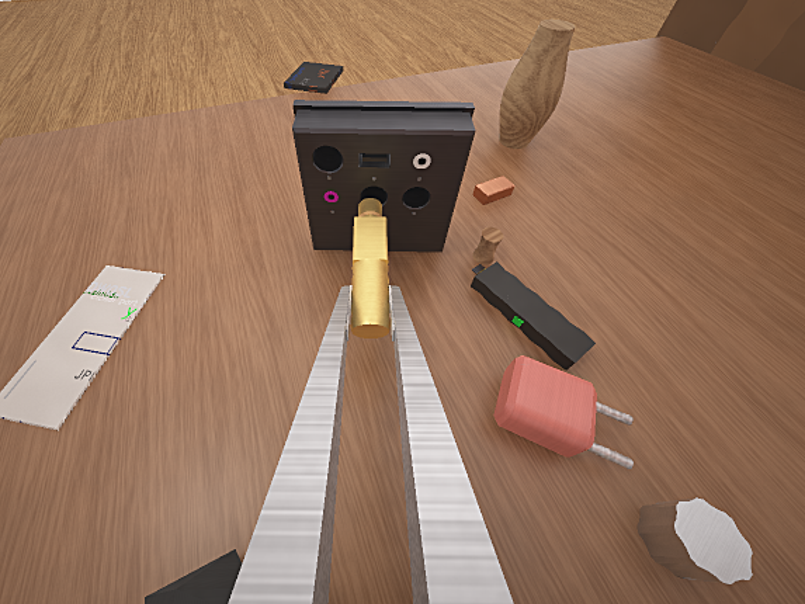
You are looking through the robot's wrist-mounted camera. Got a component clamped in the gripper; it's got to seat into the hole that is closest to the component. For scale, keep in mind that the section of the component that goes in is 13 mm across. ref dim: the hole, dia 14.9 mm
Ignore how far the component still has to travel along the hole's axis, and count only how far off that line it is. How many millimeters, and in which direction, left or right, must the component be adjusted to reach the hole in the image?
1.8 mm, right
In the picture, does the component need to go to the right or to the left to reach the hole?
It needs to go to the right.
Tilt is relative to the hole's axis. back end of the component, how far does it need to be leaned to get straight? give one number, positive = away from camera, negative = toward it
-6°
